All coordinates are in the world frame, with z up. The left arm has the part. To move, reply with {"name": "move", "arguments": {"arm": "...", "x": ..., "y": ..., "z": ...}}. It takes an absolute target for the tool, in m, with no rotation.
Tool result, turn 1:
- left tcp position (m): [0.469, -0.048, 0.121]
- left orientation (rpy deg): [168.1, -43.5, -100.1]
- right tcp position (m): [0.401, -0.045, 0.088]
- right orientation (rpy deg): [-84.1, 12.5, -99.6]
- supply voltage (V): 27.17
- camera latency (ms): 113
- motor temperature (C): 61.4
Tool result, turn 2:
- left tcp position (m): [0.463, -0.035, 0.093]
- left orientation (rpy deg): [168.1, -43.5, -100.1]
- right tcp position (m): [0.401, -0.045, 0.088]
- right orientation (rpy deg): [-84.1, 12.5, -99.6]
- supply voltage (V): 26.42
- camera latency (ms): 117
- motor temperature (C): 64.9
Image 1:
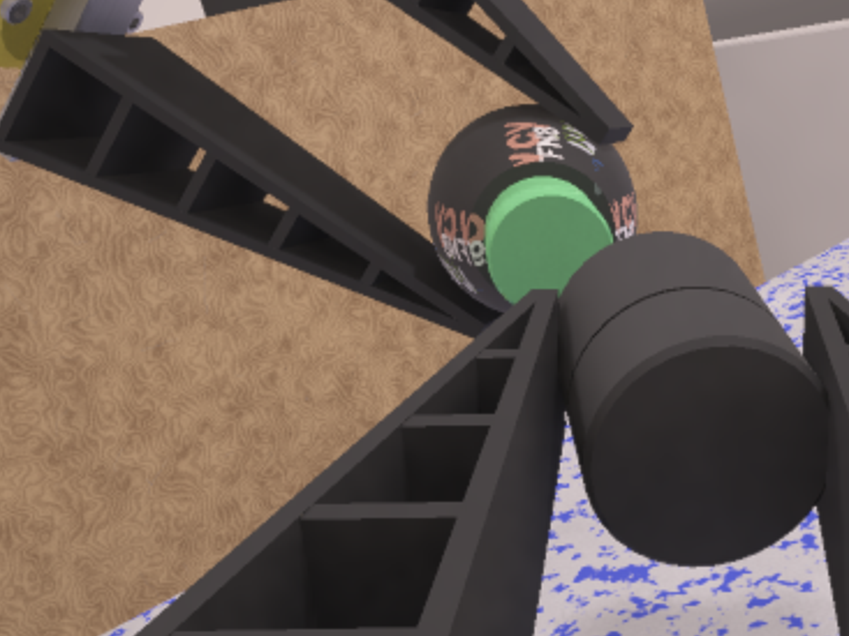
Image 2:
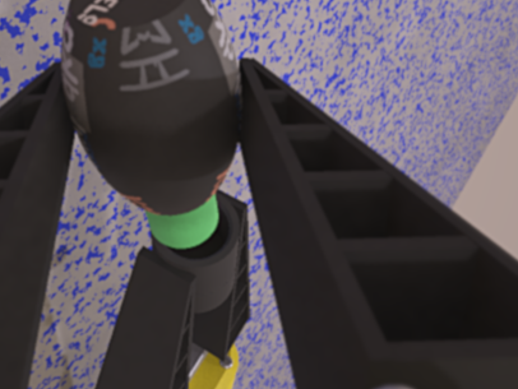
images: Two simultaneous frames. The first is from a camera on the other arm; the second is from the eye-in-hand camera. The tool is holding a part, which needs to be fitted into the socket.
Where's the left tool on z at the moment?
0.093 m
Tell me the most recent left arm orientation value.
[168.1, -43.5, -100.1]
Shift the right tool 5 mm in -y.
{"name": "move", "arguments": {"arm": "right", "x": 0.401, "y": -0.050, "z": 0.088}}
